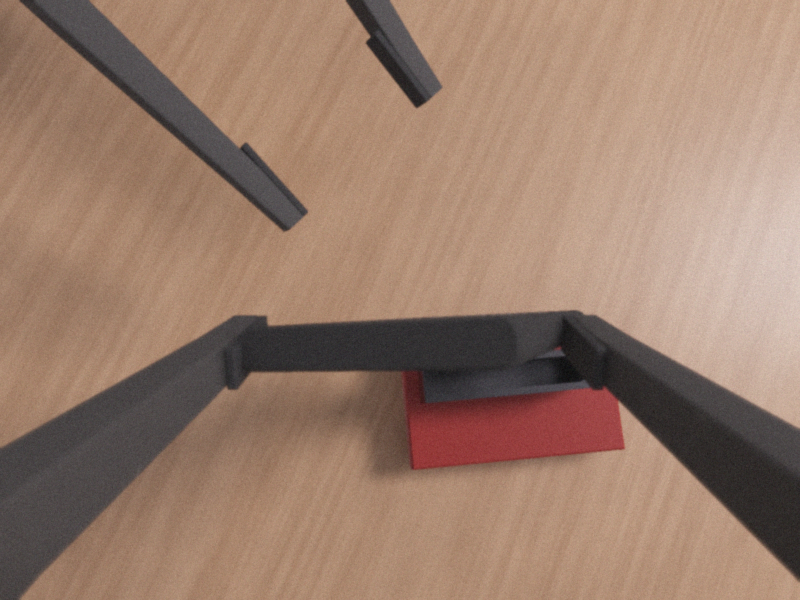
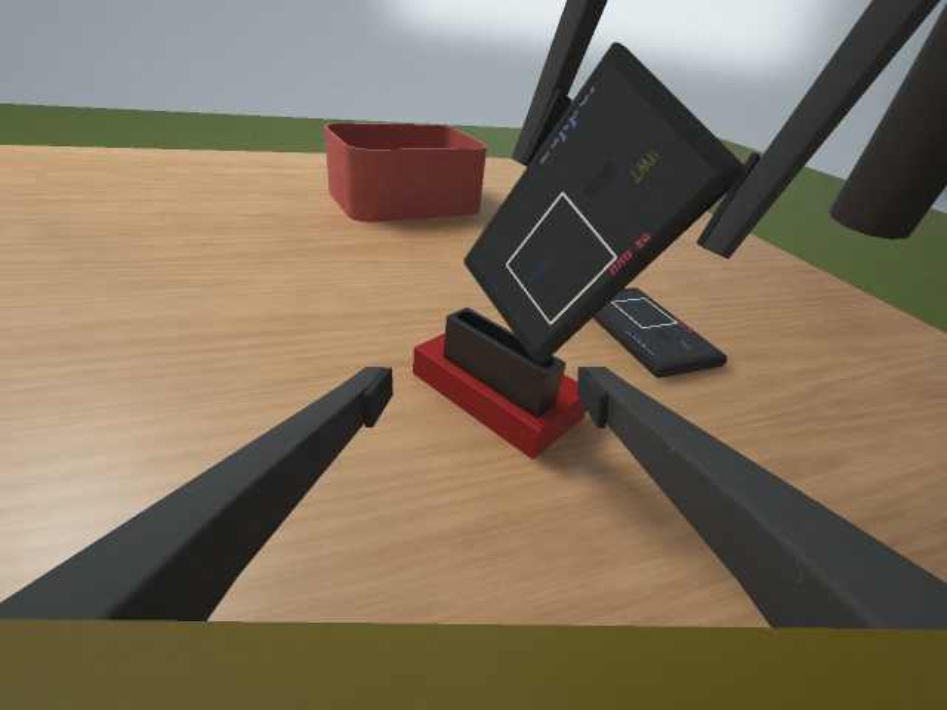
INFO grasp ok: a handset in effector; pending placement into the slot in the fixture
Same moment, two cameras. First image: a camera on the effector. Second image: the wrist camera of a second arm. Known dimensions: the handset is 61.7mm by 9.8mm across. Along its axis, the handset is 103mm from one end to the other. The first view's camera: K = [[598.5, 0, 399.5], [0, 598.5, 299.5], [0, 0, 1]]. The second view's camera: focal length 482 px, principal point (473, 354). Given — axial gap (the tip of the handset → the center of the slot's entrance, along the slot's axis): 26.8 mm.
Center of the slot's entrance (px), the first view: (509, 374)
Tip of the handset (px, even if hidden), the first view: (496, 327)
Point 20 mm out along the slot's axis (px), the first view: (522, 371)
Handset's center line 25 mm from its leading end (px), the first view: (476, 330)
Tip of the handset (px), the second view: (503, 308)
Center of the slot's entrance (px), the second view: (503, 337)
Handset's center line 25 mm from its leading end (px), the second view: (534, 271)
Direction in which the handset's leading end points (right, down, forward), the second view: [-0.49, 0.56, 0.67]
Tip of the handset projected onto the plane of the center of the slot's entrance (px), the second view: (495, 356)
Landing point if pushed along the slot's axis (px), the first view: (483, 336)
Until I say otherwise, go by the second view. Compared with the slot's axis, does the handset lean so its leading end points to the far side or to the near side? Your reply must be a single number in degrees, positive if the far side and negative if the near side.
10.9
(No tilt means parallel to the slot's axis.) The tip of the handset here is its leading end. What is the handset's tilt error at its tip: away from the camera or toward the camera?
The tip is off by 10.9° away from the camera.
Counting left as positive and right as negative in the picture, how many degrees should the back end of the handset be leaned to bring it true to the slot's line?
25.3°
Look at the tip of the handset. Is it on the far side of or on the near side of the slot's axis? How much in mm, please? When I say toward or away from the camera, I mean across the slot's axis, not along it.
Near side, 18.0 mm
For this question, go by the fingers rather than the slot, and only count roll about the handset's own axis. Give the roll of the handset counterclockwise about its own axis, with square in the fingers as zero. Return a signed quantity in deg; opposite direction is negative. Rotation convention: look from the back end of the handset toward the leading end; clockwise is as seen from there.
2.9
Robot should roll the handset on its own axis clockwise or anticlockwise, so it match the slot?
anticlockwise
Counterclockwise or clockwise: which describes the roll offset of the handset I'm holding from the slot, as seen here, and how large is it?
Clockwise, 3.9°.
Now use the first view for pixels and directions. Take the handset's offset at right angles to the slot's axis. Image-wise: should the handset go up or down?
Down
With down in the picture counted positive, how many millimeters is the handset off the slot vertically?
-15.1 mm
